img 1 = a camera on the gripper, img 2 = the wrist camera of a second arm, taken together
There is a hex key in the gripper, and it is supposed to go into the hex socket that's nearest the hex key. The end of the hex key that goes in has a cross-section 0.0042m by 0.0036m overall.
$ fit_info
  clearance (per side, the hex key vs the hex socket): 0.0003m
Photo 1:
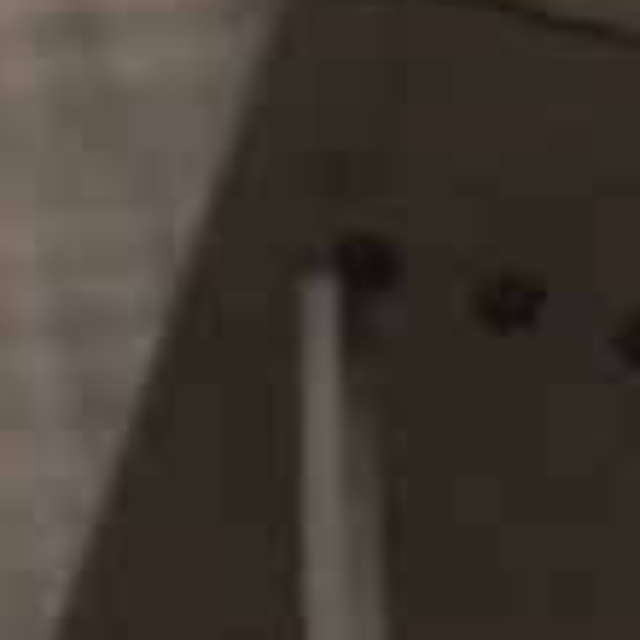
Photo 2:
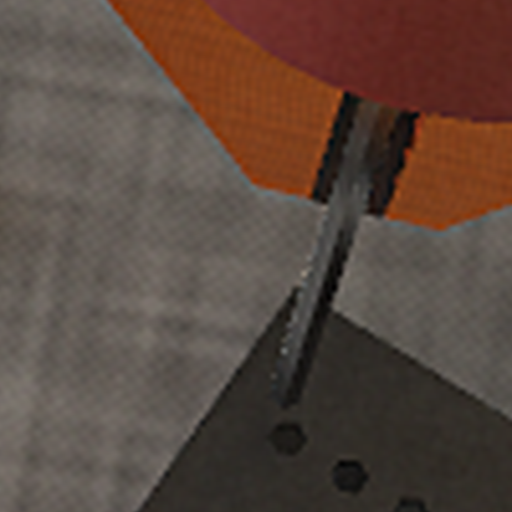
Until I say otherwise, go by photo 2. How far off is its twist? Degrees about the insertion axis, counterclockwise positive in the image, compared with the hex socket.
+19
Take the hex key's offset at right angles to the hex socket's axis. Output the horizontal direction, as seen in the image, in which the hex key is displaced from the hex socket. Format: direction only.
left
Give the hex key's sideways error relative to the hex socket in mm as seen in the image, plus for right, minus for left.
-2 mm
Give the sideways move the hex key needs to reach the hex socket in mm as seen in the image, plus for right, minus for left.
+2 mm
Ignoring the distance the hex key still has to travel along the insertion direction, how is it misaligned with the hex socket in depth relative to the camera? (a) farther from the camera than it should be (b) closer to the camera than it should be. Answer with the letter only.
a
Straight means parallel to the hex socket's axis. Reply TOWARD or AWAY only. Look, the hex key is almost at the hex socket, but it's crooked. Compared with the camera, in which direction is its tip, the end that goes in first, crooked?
AWAY
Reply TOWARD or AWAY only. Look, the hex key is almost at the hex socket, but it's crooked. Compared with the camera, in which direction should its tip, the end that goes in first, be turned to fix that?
TOWARD
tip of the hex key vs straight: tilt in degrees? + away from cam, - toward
+3°
